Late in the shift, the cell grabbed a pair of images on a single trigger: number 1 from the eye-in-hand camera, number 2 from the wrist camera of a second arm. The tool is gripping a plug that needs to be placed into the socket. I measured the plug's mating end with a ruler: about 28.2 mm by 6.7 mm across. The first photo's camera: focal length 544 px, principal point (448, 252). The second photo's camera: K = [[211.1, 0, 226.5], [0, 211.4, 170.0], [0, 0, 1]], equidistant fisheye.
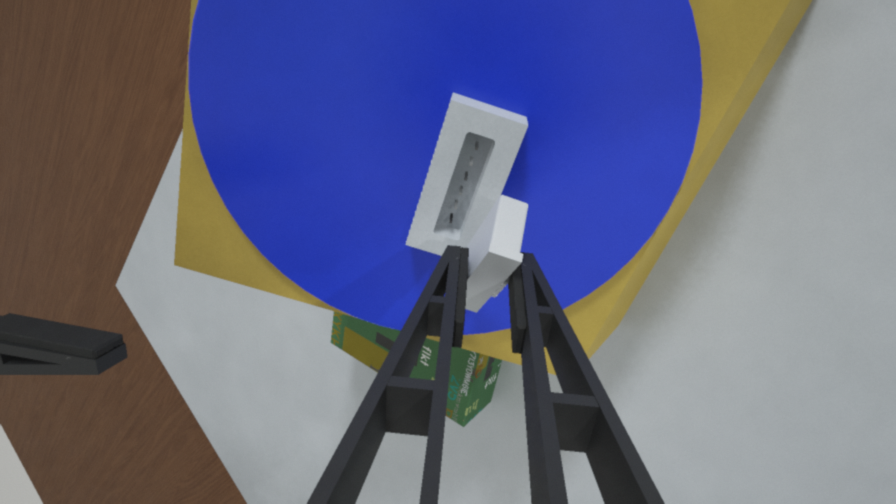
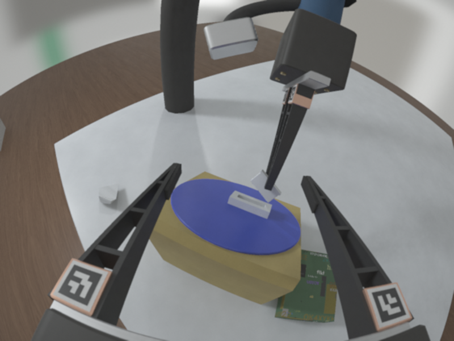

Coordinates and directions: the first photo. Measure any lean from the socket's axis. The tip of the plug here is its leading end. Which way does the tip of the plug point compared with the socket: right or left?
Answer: Right
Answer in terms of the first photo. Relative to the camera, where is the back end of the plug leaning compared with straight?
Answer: Away from the camera
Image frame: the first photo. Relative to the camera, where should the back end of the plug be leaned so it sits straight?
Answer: Toward the camera
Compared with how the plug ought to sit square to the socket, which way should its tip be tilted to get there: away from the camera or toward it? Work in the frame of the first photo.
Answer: Away from the camera
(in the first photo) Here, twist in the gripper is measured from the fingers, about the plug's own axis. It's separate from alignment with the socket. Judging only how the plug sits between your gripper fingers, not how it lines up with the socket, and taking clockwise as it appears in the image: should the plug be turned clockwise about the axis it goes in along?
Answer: No
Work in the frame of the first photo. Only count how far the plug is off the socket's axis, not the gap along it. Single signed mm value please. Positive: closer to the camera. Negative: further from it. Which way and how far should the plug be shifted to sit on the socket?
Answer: 6
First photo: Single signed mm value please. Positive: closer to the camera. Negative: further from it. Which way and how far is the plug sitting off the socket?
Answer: -6
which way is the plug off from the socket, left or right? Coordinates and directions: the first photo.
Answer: right
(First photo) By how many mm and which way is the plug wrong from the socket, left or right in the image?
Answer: 8 mm right
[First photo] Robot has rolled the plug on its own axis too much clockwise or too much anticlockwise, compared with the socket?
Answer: clockwise
